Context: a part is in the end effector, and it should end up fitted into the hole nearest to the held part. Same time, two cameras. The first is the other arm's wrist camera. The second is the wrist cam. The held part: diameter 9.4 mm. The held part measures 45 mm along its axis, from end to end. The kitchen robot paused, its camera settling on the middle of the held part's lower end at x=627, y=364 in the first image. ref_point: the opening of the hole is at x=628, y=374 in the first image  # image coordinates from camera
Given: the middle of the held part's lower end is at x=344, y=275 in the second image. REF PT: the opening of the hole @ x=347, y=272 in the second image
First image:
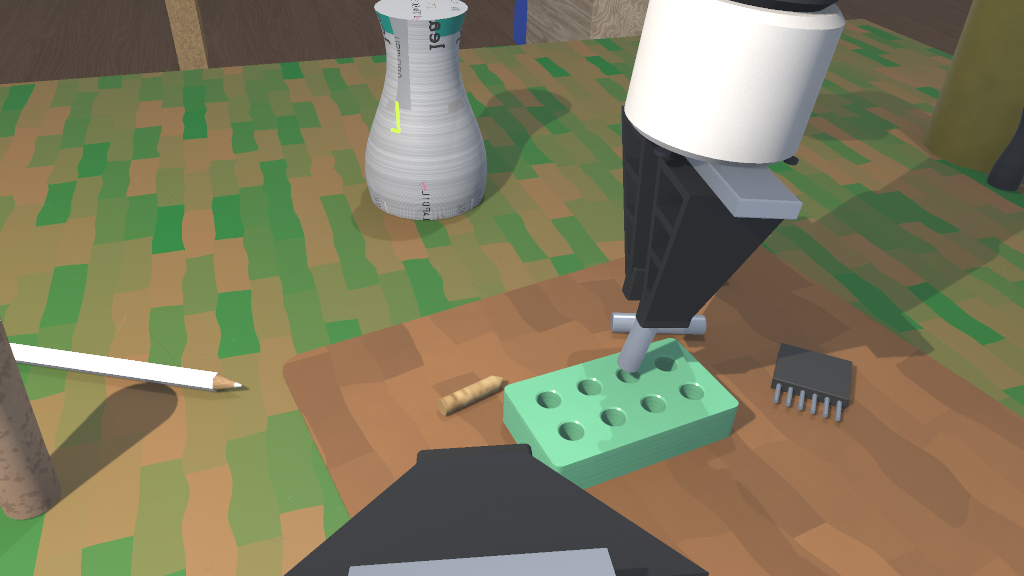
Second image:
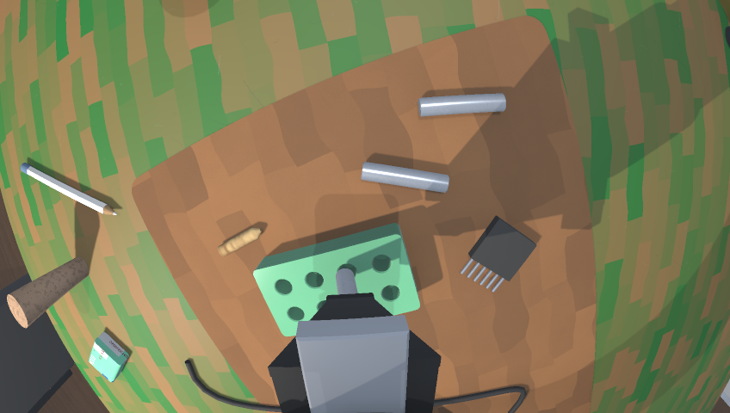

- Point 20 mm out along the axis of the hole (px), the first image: x=634, y=336
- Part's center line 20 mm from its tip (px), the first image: x=643, y=330
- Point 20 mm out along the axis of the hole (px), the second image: x=343, y=292
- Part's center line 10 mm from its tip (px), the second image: x=346, y=287
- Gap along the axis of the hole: 4.8 mm
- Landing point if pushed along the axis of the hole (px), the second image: x=345, y=271
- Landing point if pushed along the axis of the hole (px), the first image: x=626, y=373
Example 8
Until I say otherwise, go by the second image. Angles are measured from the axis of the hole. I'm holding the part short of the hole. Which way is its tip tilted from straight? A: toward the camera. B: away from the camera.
A
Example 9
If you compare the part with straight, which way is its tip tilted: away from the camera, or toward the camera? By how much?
Toward the camera, 4 degrees
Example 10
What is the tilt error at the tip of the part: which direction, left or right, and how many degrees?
Left, 12°
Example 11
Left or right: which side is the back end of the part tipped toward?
Right
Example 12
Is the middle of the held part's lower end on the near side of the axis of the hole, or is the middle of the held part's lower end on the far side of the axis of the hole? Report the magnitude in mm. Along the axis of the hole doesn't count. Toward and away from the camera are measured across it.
Near side, 0.5 mm
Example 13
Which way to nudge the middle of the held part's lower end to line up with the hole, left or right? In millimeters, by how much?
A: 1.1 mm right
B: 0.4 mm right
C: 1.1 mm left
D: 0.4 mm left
A
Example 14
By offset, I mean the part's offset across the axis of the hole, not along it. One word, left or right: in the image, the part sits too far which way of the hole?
left
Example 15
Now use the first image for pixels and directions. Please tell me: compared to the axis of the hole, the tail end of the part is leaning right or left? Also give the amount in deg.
Right, 12°
